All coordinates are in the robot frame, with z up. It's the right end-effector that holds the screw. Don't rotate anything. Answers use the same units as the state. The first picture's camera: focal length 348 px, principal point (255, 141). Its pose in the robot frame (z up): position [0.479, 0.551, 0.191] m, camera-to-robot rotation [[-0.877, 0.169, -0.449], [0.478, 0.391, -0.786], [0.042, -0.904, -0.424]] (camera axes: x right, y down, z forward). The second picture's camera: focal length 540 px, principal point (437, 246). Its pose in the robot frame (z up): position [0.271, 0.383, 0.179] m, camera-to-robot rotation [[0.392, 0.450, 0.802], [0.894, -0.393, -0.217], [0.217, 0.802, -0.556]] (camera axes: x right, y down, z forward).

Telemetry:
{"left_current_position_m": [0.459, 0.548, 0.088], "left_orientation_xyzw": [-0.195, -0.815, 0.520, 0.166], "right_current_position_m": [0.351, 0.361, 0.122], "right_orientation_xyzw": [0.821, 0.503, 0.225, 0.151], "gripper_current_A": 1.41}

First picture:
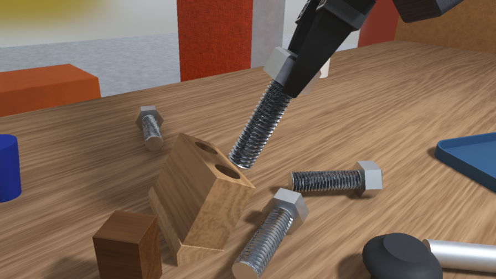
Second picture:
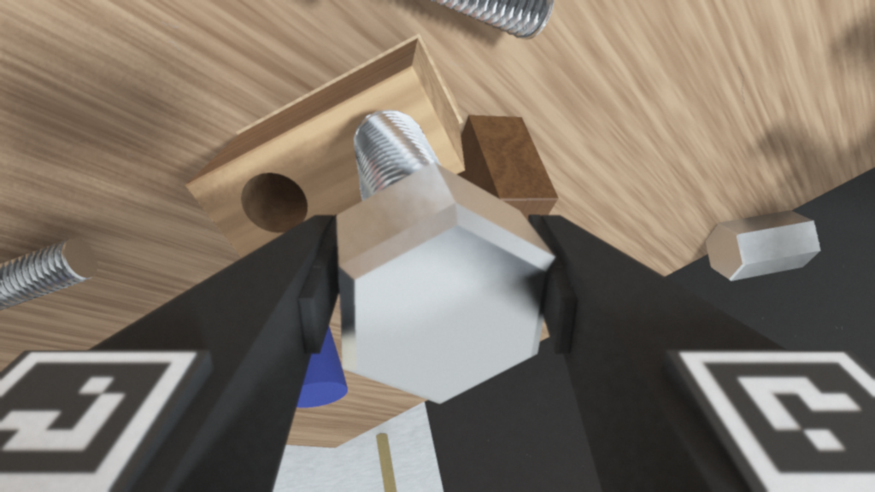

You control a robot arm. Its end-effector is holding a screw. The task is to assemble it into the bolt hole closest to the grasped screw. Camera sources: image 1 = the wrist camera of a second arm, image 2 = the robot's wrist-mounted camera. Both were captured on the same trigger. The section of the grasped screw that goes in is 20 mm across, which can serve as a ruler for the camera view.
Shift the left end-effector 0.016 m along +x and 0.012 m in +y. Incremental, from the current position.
[0.016, 0.012, 0.000]
